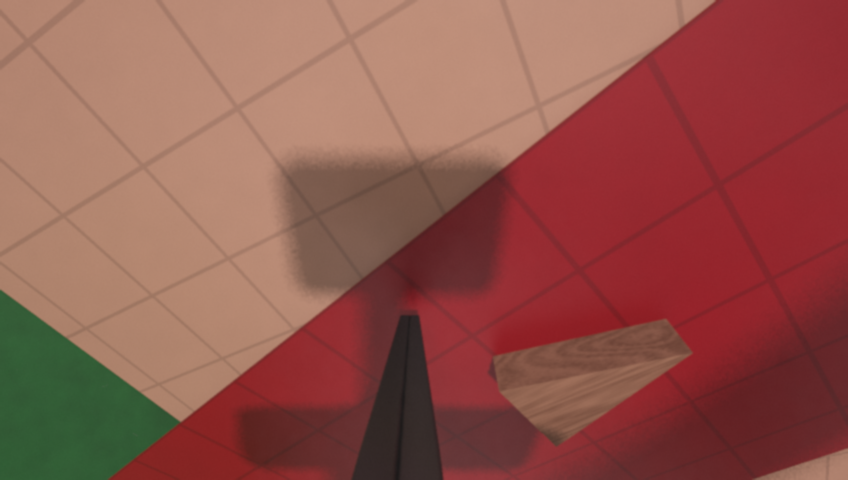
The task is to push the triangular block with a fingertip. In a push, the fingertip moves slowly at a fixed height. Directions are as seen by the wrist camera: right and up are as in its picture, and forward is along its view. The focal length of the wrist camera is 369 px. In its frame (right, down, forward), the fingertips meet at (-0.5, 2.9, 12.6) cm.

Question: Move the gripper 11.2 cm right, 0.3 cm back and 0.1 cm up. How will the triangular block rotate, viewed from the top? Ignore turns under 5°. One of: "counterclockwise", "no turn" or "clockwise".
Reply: no turn

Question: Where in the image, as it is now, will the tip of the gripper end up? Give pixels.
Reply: (746, 323)
